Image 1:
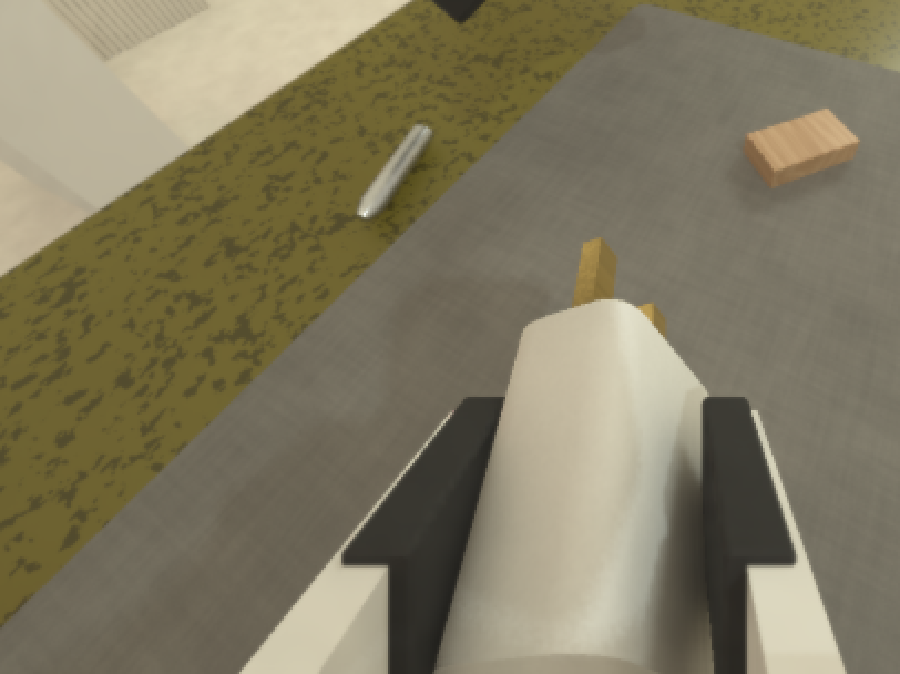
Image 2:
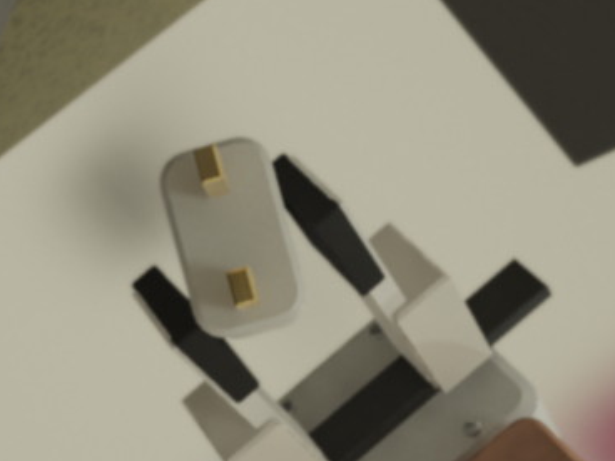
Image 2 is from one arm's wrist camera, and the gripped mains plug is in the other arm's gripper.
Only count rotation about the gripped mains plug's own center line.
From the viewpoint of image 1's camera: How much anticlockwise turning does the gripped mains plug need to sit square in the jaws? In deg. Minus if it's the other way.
-25
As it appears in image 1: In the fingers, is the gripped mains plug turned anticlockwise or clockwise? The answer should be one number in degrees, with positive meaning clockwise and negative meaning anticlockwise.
-25
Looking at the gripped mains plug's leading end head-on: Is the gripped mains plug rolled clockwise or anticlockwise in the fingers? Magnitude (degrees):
clockwise, 25 degrees
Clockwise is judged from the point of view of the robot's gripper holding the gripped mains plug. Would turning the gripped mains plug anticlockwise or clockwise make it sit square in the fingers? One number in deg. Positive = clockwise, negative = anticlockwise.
25
